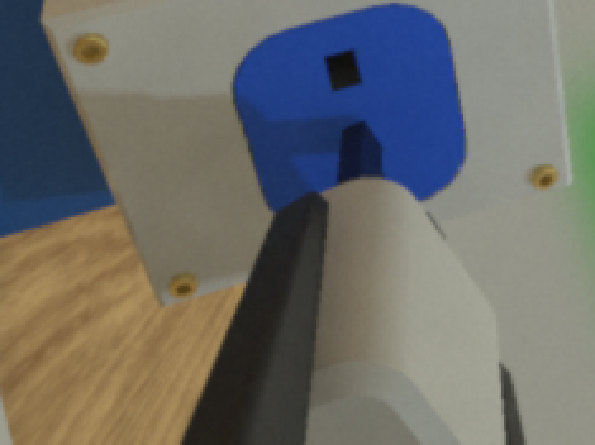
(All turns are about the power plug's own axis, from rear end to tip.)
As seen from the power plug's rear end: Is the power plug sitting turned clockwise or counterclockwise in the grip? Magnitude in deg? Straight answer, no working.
Clockwise, 9.7°
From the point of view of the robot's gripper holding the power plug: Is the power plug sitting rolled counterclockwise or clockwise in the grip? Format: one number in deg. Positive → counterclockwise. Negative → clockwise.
-9.7
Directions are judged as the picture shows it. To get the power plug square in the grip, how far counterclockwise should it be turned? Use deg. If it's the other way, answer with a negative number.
9.7
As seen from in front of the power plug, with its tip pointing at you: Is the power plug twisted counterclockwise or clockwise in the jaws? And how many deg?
Counterclockwise, 9.7°
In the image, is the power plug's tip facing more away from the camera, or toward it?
Away
